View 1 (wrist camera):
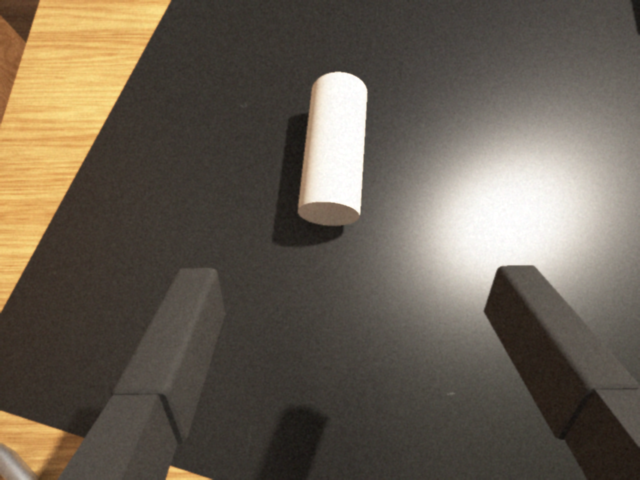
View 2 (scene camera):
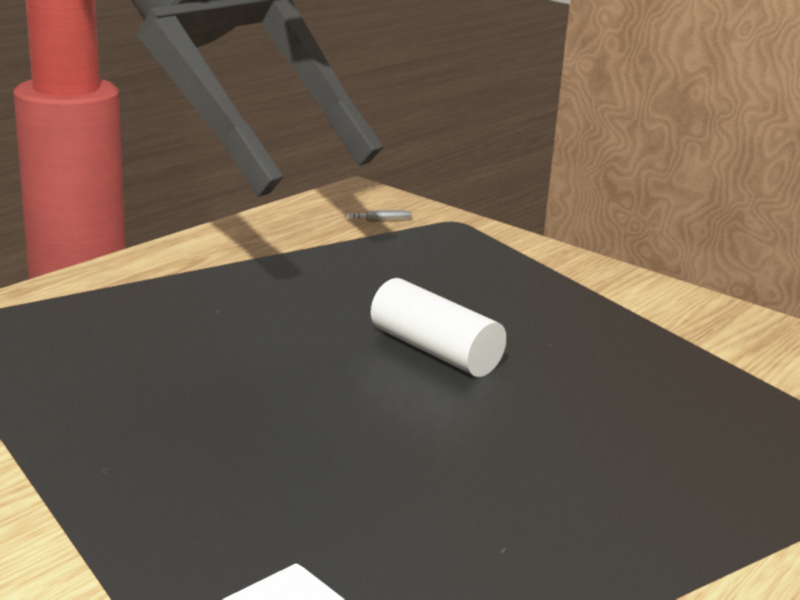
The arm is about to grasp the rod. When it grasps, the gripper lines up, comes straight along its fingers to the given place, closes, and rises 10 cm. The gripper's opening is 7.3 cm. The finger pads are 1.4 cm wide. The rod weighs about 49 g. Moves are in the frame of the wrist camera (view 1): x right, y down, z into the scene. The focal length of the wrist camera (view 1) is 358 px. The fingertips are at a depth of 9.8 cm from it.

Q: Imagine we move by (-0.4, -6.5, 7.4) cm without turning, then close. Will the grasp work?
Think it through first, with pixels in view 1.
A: Open fingertips: (256, 133) and (408, 132)
Their height above the table: 3.3 cm
Way in: clear.
The fingers overlap it by 0.4 cm from their tips.
They meet a corner or a slope.
That's too steep for friction to hold.
Answer: No.
